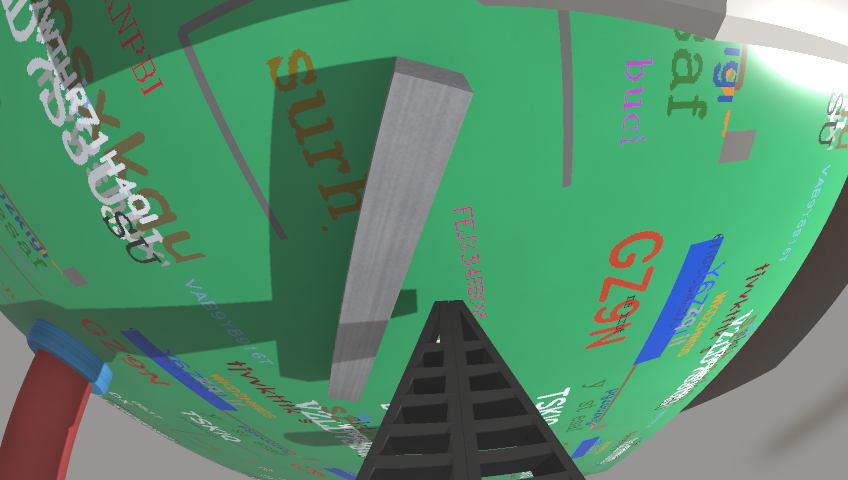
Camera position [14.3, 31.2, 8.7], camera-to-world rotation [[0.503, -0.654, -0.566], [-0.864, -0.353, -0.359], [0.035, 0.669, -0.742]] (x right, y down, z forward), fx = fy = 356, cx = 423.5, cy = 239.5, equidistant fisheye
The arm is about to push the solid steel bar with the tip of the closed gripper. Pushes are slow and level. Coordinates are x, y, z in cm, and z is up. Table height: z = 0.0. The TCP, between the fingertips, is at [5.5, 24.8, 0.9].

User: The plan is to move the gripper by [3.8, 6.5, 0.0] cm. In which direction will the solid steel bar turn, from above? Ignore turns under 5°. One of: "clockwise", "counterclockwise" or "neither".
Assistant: counterclockwise

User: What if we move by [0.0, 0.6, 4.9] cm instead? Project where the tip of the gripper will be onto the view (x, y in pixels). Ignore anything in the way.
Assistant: [444, 439]

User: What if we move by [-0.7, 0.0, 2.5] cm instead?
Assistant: [443, 379]

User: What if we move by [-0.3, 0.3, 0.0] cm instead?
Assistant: [437, 314]

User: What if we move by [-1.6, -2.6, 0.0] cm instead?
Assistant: [478, 347]

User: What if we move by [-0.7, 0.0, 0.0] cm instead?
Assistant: [438, 321]

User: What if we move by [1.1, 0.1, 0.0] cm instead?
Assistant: [462, 295]
